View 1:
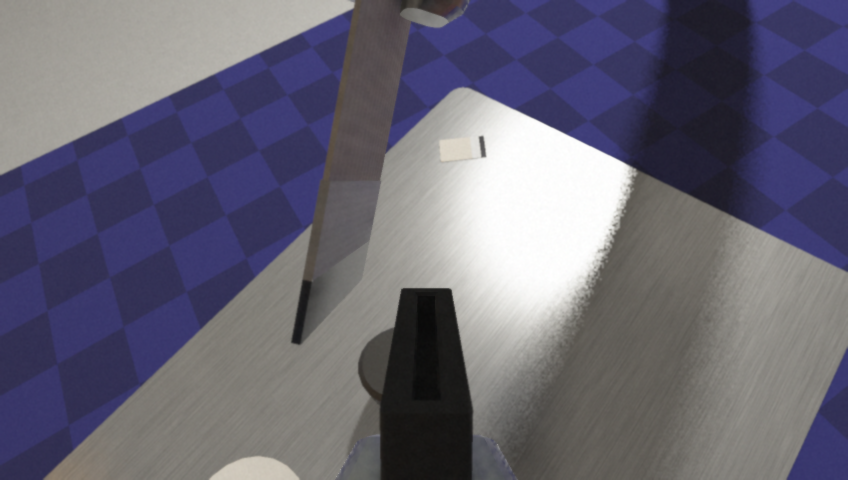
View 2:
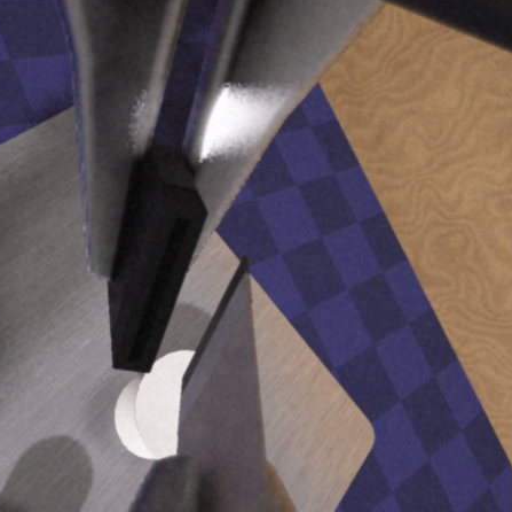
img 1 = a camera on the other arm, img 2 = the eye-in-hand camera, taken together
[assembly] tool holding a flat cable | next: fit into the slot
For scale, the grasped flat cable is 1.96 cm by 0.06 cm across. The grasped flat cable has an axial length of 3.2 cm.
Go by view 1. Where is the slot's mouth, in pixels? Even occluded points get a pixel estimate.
[426, 331]
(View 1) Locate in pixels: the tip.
[335, 303]
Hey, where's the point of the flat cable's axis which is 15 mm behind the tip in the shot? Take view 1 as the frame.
[370, 115]
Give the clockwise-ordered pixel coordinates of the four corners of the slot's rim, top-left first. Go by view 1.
[417, 292], [435, 292], [441, 397], [411, 397]
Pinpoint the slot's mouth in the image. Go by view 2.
[157, 294]
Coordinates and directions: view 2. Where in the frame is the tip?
[213, 320]
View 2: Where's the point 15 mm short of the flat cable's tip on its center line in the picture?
[211, 407]
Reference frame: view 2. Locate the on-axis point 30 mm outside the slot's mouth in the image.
[202, 510]
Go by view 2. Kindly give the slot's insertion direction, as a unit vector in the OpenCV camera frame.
[-0.20, -0.44, 0.88]
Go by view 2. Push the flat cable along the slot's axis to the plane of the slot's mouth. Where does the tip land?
[210, 311]
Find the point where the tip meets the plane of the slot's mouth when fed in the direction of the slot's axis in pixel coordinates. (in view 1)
[336, 326]
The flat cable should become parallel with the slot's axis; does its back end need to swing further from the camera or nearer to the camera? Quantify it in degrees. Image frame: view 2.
4 deg further
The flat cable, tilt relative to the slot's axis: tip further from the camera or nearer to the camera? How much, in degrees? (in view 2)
4 deg further
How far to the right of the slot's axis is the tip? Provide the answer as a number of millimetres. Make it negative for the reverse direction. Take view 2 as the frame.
5.7
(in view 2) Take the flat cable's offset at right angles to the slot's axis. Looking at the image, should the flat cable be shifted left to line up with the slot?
Yes
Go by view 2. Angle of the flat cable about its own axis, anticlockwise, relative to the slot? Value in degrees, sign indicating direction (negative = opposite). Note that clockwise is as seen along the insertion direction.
-4
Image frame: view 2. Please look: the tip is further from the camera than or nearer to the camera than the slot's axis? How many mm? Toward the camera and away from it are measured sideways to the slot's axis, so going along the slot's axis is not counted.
4.7 mm further
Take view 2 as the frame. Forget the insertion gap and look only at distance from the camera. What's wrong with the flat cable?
Too far from the camera.
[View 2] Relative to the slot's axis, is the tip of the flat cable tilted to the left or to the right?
Right
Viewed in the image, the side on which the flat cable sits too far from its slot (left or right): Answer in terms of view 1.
Left
